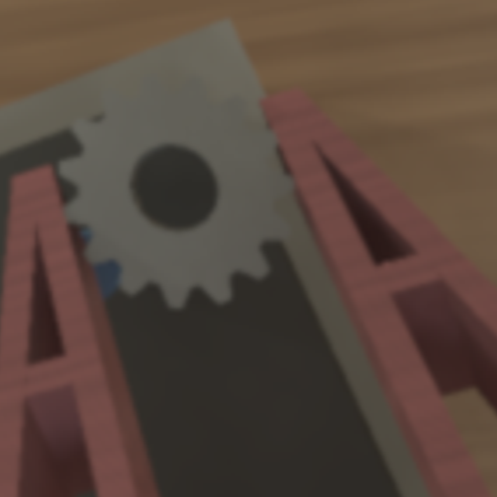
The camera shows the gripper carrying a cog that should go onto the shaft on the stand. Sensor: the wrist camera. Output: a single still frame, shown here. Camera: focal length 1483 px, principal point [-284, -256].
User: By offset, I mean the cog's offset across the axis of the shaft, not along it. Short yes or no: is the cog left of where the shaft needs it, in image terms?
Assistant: No

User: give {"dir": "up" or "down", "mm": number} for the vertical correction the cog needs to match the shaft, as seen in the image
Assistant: {"dir": "down", "mm": 8.4}

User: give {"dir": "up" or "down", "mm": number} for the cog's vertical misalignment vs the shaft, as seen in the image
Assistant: {"dir": "up", "mm": 8.4}

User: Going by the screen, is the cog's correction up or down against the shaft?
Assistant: The correction is down on the screen.
